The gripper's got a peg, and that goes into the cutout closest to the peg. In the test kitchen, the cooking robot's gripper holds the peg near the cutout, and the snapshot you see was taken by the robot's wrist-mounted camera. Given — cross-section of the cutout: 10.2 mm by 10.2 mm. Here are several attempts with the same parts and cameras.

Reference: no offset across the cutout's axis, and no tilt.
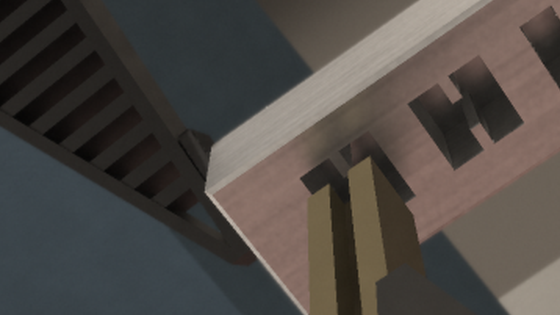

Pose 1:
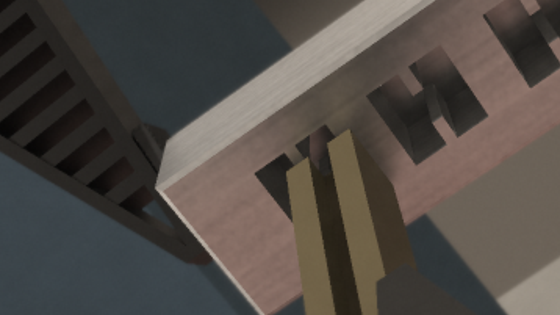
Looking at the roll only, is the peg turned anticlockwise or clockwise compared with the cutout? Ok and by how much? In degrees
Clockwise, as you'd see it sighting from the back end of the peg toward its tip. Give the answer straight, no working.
0 deg
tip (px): [340, 178]
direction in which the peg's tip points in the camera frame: [-0.14, -0.53, 0.84]

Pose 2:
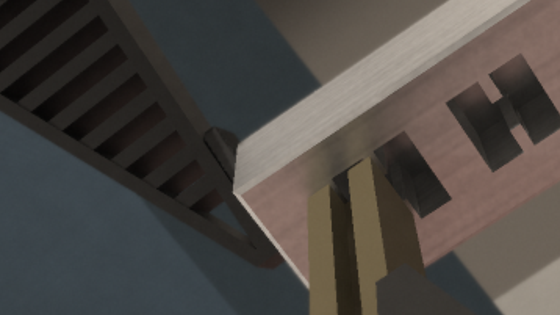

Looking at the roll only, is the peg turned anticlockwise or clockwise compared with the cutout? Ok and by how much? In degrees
anticlockwise, 1 deg
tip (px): [360, 206]
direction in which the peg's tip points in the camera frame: [-0.09, -0.45, 0.89]

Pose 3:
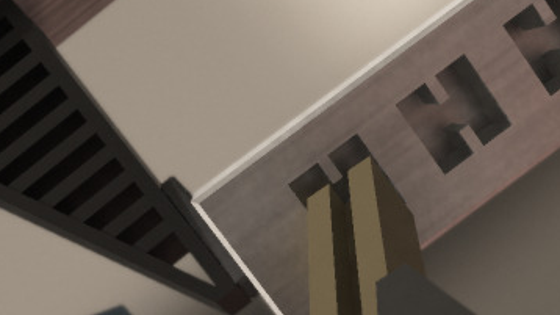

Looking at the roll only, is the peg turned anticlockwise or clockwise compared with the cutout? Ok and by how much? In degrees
0 deg
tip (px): [360, 206]
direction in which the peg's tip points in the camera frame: [-0.09, -0.45, 0.89]

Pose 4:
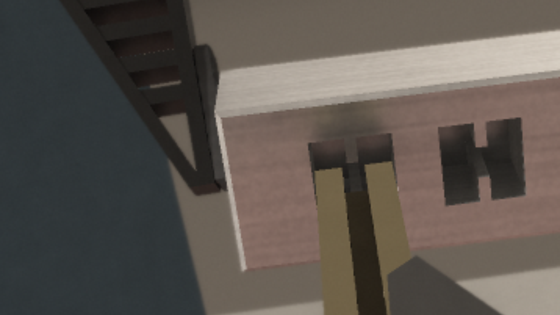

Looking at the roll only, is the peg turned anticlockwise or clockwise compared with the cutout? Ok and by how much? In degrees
0 deg
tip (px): [357, 202]
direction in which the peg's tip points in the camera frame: [-0.09, -0.47, 0.88]

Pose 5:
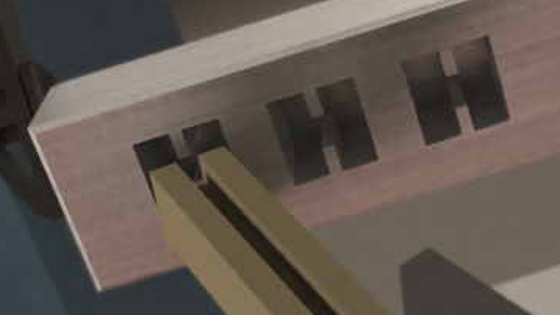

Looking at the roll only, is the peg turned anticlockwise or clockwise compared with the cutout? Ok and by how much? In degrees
clockwise, 7 deg
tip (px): [194, 193]
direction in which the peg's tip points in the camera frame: [-0.49, -0.50, 0.71]
